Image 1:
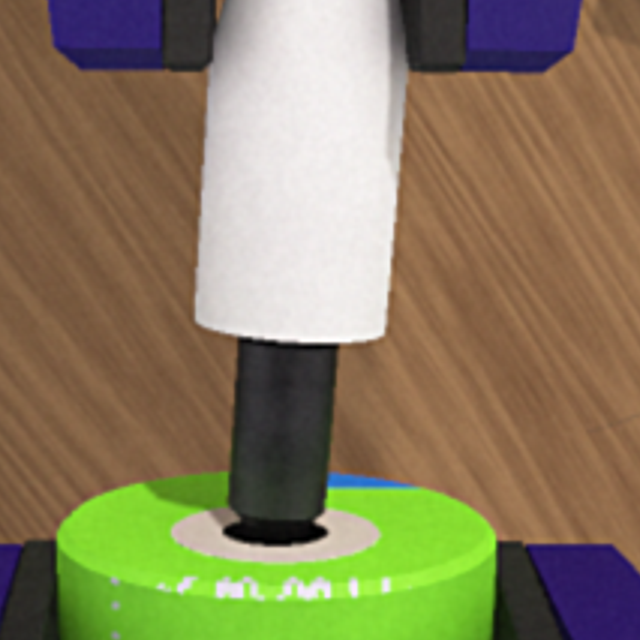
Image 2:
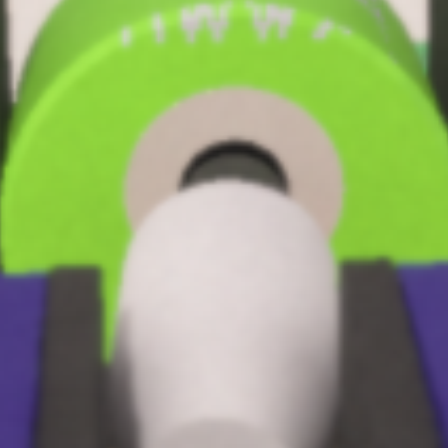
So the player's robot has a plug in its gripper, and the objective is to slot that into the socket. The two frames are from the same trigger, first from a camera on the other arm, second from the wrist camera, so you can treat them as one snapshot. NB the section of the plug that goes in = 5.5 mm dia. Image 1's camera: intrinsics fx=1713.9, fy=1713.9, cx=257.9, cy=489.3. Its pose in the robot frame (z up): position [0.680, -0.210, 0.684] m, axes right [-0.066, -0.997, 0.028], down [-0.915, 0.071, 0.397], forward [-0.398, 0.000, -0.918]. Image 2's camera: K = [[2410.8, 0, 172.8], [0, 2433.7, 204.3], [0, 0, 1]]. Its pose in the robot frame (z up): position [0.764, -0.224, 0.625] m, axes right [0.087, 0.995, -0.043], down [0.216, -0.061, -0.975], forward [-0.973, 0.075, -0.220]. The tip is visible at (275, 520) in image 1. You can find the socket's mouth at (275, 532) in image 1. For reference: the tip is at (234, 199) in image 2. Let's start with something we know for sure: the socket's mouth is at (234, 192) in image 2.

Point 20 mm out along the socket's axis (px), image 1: (278, 167)
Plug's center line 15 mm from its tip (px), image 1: (295, 250)
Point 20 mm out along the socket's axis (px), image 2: (251, 352)
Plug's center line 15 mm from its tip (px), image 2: (227, 315)
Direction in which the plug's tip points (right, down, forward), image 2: [0.04, -0.36, 0.93]
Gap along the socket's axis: 0.6 mm
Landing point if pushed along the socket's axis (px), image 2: (234, 194)
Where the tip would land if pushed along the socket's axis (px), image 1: (275, 531)

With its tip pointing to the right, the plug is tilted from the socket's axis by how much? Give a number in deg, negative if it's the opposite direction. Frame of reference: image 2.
3

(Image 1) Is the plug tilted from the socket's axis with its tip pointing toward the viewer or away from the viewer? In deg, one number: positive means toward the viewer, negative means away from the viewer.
0
